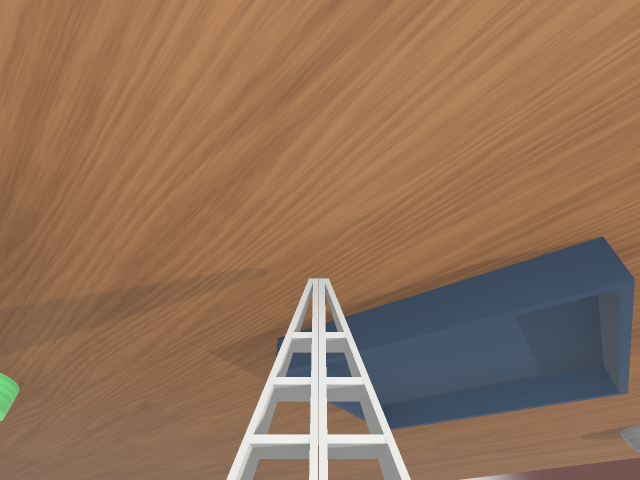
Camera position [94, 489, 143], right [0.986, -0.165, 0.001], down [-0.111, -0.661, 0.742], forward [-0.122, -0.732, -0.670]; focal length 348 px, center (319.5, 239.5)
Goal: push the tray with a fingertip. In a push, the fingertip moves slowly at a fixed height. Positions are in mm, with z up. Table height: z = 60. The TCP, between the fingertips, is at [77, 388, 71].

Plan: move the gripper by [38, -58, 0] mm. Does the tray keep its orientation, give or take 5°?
Yes.
